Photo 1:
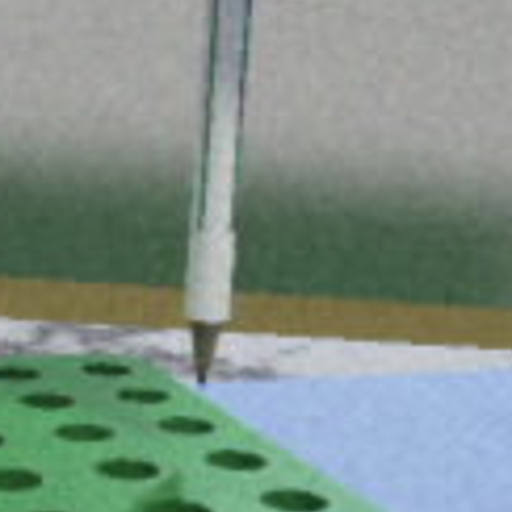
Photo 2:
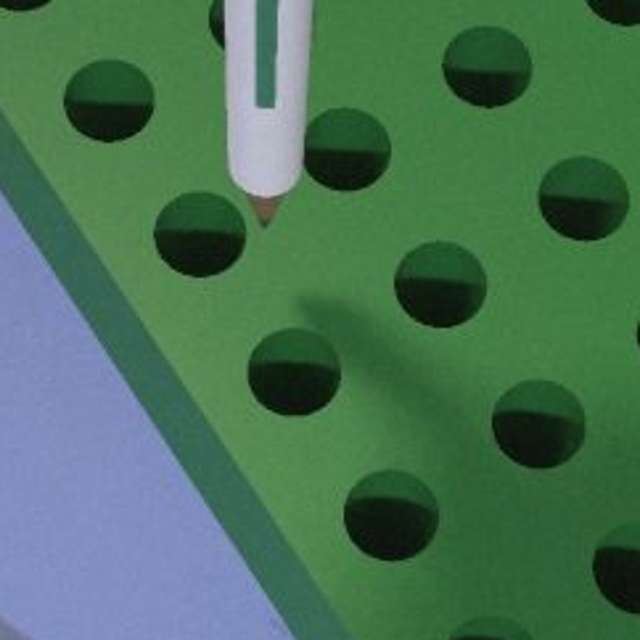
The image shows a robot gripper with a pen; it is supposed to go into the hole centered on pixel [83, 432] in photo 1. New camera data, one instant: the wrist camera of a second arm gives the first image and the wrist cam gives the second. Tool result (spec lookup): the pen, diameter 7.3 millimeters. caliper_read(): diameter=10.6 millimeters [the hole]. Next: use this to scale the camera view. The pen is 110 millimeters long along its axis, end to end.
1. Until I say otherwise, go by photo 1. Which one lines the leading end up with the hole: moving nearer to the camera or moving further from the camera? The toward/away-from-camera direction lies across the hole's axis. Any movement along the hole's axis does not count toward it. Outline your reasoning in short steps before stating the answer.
Photo 1: leading end at (201, 387), hole at (83, 432)
Photo 2: leading end at (264, 225), hole at (440, 284)
Let g be the gap along the axis, d the offset away from photo 1's camera, and s the offset to the right in photo 1
s ≈ 19.6 mm
In photo 1 it looks 8.6 mm out along the axis: 0.95 g + 0.3 d - 0.01 s = 8.6
In photo 2 it looks 1.7 mm out along the axis: 0.47 g - 0.82 d - 0.34 s = 1.7
Solving: g = 10.6 mm, d = -4.1 mm
So: further
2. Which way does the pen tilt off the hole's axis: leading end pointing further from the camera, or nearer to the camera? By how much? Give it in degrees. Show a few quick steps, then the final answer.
If it were straight, the pen would be seen about 75° from end-on
It's seen about 76° from end-on
Its rear end leans 76 - 75 = 1° further from the camera, so its leading end points nearer to the camera
So: 1° nearer
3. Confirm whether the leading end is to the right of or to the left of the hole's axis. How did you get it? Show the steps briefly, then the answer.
Leading end at (201, 387), hole at (83, 432)
Gap along the axis ≈ 10.6 mm
Pushed straight in, it lands at (196, 447)
Its miss has a component of 113.6 px to the right
Scale that way ≈ 5.79 px/mm
Offset = 113.6 / 5.79 = 19.6 mm
So: right
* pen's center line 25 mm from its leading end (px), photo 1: (211, 243)
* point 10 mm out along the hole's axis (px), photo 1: (86, 377)
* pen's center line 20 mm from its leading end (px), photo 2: (266, 117)
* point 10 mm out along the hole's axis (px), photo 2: (451, 239)
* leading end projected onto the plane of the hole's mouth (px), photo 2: (264, 273)
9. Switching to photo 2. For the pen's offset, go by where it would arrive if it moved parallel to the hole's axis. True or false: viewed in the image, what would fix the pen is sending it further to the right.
True
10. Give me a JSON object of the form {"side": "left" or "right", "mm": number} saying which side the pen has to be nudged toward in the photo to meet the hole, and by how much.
{"side": "right", "mm": 20.0}
